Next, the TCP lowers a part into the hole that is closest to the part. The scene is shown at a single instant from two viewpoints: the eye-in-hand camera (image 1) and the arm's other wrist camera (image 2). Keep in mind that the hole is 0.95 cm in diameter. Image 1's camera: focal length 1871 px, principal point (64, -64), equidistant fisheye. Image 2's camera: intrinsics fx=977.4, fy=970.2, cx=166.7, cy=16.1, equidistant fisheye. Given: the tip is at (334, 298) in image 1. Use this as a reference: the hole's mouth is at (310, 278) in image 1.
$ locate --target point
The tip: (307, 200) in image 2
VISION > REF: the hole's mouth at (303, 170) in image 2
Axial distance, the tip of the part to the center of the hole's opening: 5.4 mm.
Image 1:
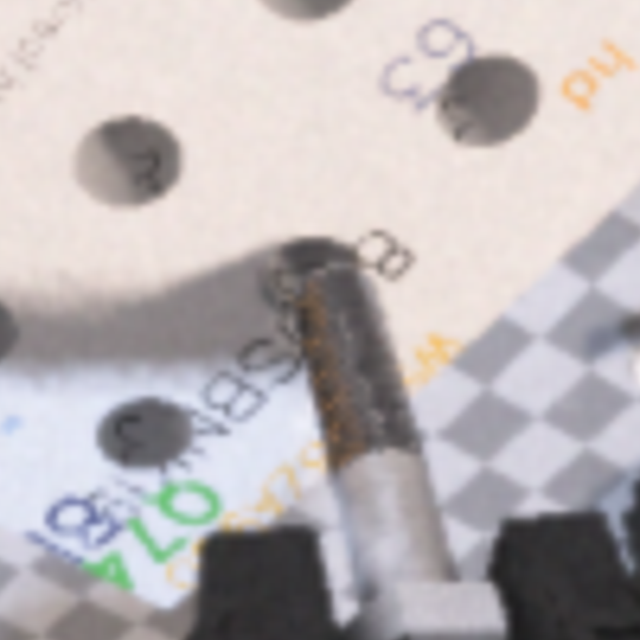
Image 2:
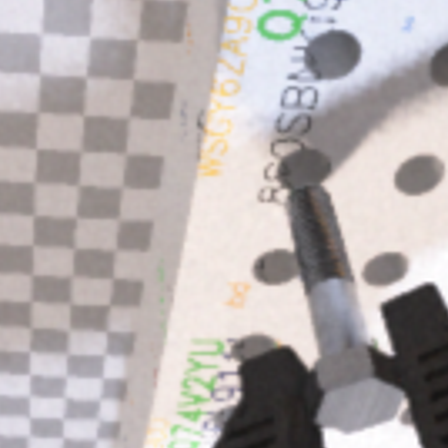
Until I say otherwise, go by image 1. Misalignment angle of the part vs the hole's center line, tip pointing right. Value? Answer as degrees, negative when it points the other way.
0
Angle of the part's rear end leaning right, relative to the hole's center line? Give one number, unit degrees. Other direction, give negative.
0
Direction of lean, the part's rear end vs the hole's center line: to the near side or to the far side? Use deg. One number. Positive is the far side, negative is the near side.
1
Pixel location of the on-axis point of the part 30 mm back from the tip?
(398, 549)
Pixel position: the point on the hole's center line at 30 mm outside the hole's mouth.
(369, 511)
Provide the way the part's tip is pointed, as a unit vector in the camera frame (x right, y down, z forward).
[-0.05, -0.48, 0.88]
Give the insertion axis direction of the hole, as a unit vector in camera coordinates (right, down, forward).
[-0.05, -0.45, 0.89]
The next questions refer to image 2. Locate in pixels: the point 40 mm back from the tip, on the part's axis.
(353, 382)
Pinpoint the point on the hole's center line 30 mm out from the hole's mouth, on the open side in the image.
(337, 296)
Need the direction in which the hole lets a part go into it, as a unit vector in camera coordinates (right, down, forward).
[-0.06, -0.49, 0.87]
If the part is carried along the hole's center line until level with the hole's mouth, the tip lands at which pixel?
(301, 180)
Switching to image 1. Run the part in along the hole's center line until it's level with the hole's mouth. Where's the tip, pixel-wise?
(324, 261)
